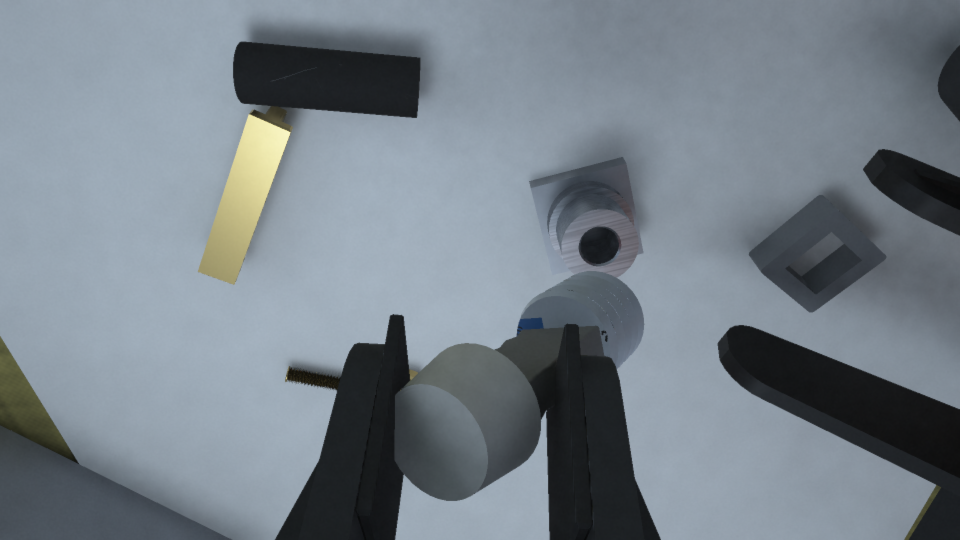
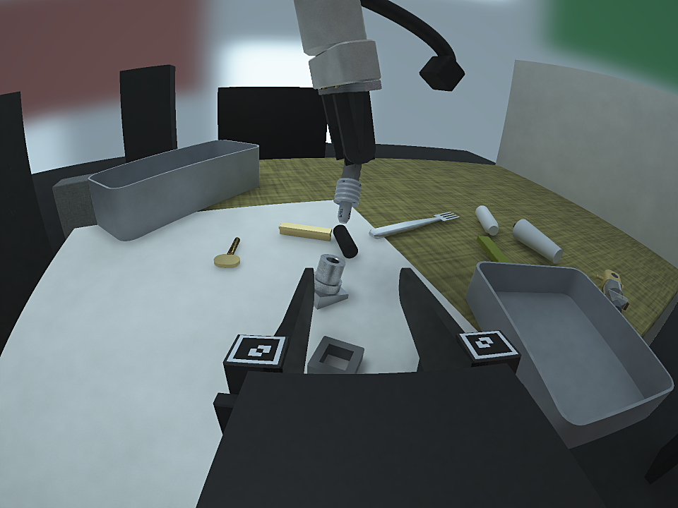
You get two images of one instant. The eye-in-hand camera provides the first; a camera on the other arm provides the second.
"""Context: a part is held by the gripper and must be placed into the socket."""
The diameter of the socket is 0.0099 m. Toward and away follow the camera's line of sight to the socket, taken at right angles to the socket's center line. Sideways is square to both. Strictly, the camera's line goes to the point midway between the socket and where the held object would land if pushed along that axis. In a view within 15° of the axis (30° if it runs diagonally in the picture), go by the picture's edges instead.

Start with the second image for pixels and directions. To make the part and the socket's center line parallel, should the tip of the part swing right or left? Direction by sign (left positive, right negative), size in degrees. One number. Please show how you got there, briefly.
Tip at [342, 222]
30 mm back along its center line: [349, 184]
If it were straight, that would be at [355, 183]
The difference has a component of 5.6 px left
At about 1.39 px/mm, that's 5.6 / 1.39 = 4.0 mm
Its rear end leans asin(4.0 / 30) = 8° that way, so its tip points right
So: 8

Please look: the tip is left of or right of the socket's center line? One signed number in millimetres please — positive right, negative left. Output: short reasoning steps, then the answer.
Tip at [342, 222], socket at [333, 260]
Gap along the axis ≈ 30.3 mm
Pushed straight in, it lands at [331, 259]
Its miss has a component of 1.9 px left
Scale that way ≈ 1.33 px/mm
Offset = 1.9 / 1.33 = 1.4 mm
So: -1.4

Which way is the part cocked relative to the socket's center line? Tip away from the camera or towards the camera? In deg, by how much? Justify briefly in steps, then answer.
If it were straight, the part would be seen about 74° from end-on
It's seen about 103° from end-on
Its rear end leans 103 - 74 = 29° away from the camera, so its tip points towards the camera
So: Towards, 29 degrees

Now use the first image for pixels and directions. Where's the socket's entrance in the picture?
[599, 246]

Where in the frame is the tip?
[621, 299]

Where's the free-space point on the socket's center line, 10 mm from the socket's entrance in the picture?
[606, 259]

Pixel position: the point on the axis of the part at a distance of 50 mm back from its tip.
[509, 384]

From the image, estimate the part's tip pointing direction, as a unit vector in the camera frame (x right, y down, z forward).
[0.52, -0.22, 0.83]

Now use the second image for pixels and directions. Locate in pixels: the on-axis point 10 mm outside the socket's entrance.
[336, 248]

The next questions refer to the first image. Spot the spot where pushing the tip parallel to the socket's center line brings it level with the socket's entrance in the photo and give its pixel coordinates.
[599, 252]
